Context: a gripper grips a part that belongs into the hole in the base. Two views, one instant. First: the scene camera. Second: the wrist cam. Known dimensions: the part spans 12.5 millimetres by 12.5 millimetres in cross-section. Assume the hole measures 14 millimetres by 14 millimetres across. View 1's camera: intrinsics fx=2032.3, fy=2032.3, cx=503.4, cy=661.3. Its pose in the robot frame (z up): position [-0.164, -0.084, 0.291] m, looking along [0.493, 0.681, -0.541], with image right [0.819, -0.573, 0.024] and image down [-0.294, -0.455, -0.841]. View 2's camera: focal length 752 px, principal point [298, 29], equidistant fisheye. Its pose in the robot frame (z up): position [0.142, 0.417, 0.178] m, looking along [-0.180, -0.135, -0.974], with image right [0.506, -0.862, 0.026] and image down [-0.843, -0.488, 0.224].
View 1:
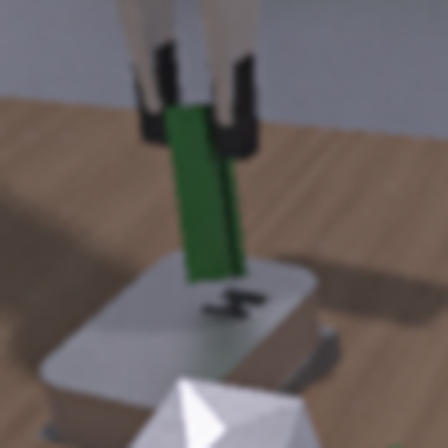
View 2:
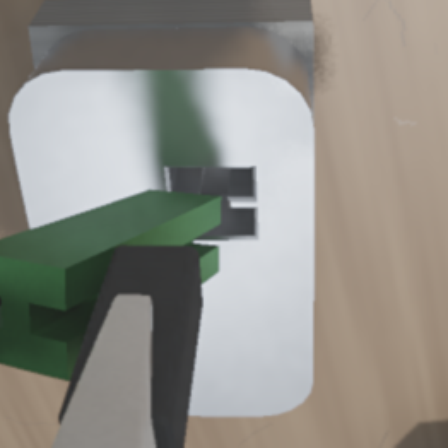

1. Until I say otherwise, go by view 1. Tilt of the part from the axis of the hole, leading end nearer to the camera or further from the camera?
nearer
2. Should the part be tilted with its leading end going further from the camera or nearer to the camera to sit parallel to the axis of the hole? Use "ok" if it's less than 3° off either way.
further
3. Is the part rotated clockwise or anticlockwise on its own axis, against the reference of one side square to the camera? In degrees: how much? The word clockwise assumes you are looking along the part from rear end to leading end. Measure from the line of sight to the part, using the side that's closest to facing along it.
Unclear from this view: probably between 73° clockwise and 26° clockwise. A closer look or another angle would help.
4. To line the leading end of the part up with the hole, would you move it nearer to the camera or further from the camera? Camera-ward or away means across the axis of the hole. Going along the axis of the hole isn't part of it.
nearer
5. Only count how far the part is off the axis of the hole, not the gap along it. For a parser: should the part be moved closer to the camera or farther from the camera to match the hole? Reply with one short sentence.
It should be moved closer to the camera.
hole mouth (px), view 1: [234, 303]
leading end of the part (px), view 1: [217, 281]
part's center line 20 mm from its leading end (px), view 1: [208, 208]
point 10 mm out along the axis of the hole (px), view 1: [230, 272]
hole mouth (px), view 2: [212, 204]
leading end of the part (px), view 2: [183, 230]
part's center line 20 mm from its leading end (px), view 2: [129, 258]
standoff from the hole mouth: 6.6 mm
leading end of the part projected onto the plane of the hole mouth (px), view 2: [187, 207]
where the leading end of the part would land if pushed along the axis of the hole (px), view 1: [220, 301]
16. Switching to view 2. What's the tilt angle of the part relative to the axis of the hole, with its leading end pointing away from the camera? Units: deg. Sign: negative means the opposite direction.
21
